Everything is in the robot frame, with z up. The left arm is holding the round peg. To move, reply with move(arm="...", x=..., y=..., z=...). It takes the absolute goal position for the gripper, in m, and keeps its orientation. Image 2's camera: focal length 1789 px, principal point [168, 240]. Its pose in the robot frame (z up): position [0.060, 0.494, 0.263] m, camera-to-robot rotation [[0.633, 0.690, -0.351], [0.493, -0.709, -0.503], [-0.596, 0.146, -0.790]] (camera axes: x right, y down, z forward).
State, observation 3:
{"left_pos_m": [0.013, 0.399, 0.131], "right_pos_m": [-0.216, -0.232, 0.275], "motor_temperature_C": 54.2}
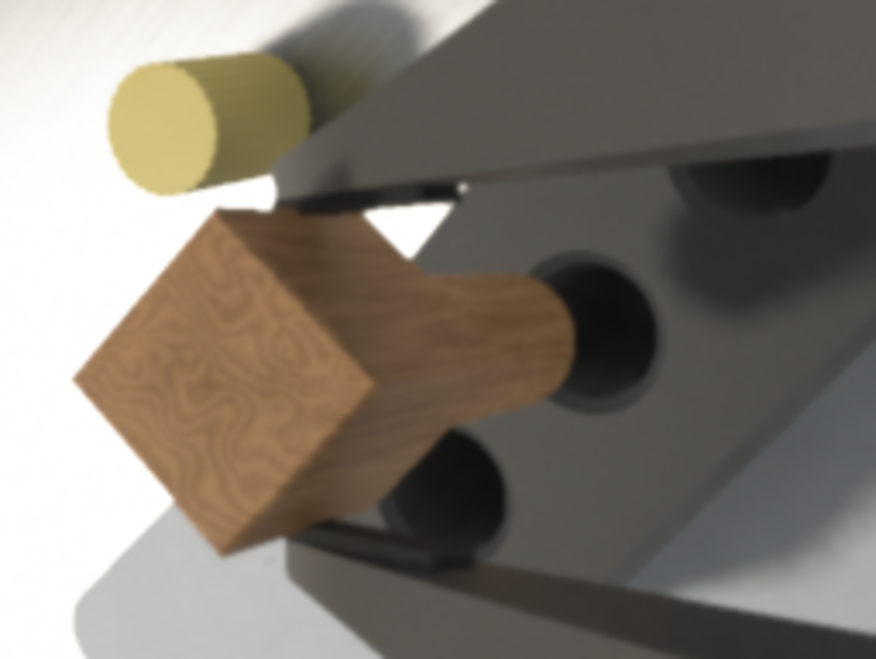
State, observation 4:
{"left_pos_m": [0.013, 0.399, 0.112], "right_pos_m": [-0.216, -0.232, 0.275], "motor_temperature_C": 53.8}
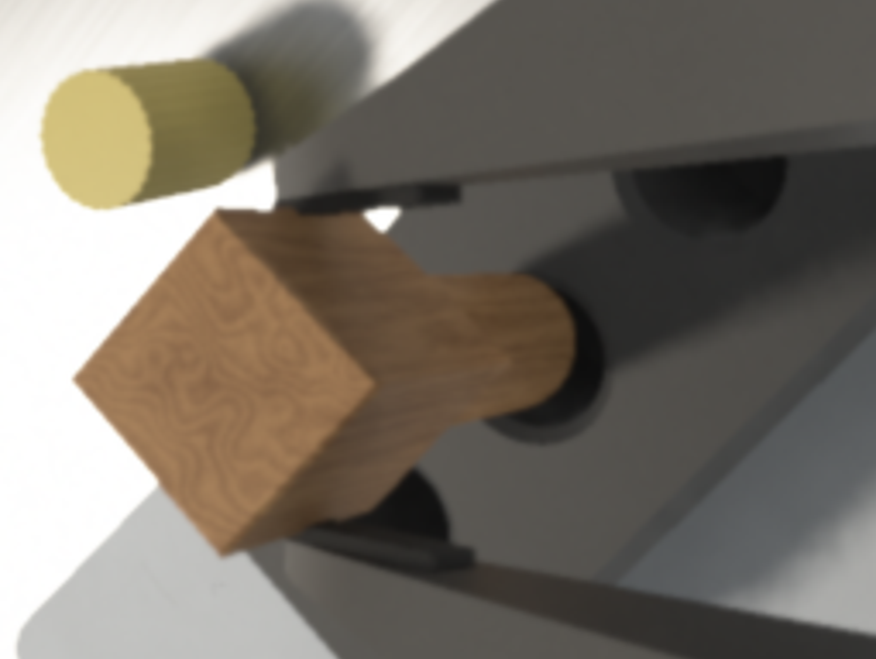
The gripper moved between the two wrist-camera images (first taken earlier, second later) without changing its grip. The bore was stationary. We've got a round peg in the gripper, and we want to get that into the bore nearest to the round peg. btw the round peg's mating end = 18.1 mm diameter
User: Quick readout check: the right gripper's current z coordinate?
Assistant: 0.275 m
